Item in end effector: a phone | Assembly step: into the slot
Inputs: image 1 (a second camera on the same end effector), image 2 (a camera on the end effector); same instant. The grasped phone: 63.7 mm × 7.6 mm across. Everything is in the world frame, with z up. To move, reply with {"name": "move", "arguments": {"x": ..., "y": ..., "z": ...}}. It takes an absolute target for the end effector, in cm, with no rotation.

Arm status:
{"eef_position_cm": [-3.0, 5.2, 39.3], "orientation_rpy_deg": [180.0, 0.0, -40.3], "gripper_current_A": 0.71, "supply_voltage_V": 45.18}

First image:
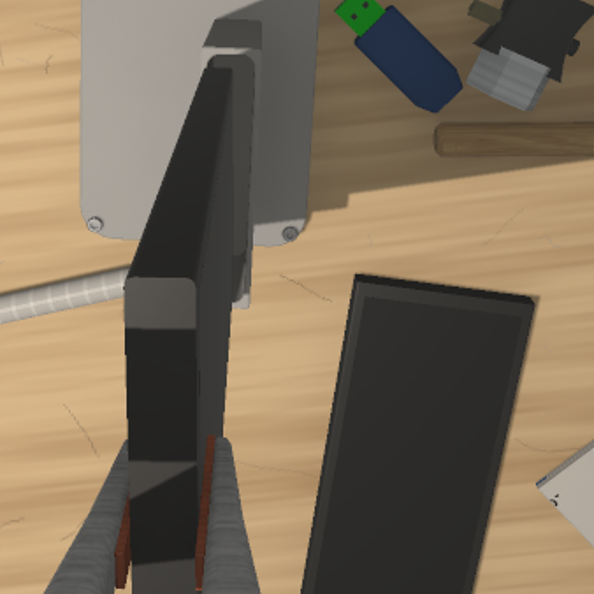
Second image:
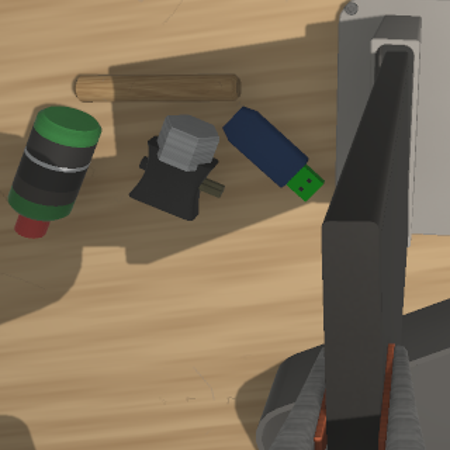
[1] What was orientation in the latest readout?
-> [180.0, 0.0, -40.3]
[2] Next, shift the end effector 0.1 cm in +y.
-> {"name": "move", "arguments": {"x": -3.0, "y": 5.3, "z": 39.3}}
